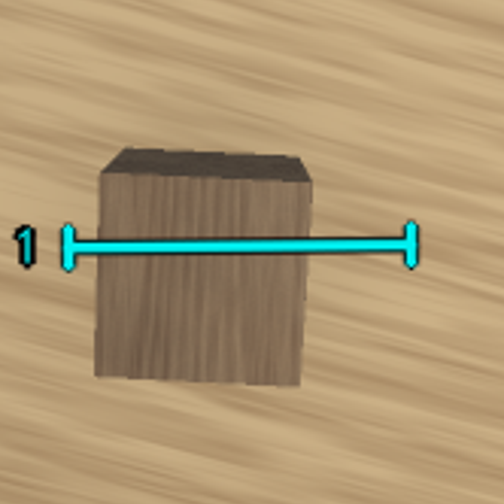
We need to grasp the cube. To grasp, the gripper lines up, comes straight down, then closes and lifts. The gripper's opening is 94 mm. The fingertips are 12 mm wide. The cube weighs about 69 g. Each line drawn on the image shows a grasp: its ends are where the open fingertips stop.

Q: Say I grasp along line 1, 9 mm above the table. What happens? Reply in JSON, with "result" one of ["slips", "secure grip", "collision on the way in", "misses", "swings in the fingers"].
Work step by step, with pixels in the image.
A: Open fingertips: (68, 247) and (411, 244)
Way in: clear.
The fingers overlap it by 40 mm from their tips.
Width at the pads: 48 mm
Once gripped, the pads press on it head-on.
Weight: about 69 g
Center of mass: (205, 257), 1 mm horizontally from the middle of where it's gripped
The pads can hold that.
Answer: {"result": "secure grip"}
